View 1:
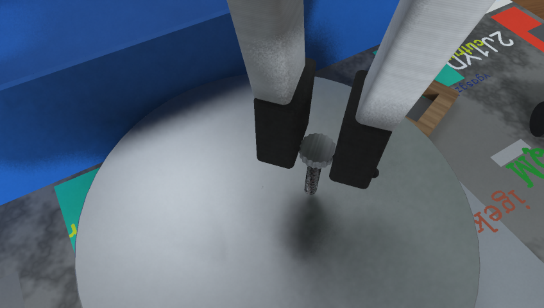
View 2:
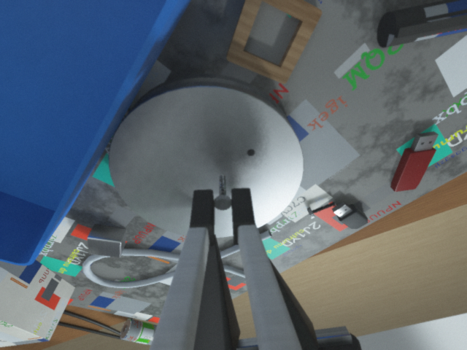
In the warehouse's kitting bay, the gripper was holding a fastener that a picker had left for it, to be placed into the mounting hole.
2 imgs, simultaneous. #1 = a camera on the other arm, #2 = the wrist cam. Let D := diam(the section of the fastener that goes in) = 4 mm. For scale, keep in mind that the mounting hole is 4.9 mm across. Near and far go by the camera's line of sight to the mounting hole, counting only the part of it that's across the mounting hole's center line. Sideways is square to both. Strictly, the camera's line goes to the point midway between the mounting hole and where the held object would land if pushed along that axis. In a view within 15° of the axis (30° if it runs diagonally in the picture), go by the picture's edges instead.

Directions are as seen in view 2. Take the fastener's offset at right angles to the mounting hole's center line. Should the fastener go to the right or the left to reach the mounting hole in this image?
The right

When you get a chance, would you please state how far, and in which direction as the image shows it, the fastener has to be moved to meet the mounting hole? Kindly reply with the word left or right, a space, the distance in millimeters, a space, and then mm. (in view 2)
right 19 mm

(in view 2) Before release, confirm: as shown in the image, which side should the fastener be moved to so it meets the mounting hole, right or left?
Right

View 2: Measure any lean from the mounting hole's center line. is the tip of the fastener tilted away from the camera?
no

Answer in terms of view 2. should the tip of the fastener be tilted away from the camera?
yes

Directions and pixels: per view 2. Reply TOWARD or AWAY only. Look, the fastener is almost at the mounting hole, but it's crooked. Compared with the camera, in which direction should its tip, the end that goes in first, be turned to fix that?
AWAY

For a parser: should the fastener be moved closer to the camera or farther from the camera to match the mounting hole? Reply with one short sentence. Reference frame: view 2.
It should be moved closer to the camera.
